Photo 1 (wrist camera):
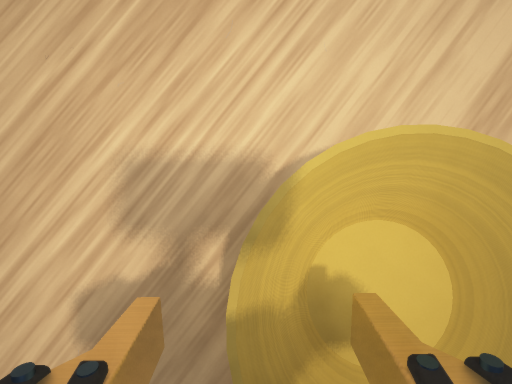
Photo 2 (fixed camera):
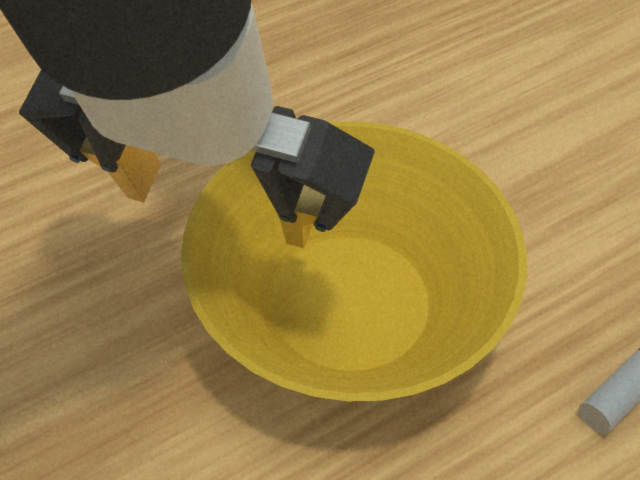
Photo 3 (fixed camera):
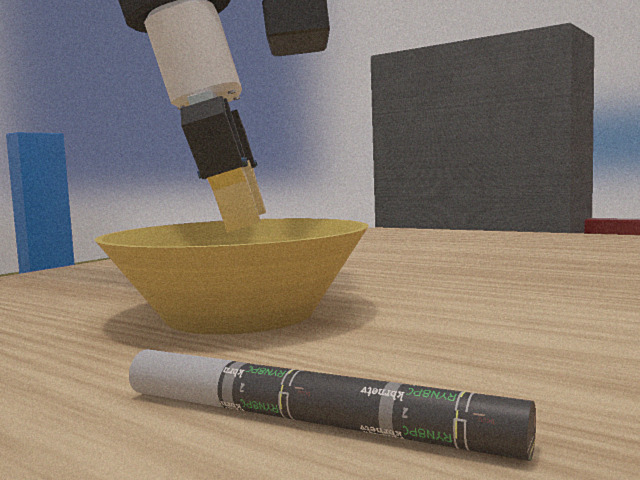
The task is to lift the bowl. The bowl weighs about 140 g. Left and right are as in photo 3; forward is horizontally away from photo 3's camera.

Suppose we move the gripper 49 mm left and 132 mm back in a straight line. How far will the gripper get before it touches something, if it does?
About 25 mm
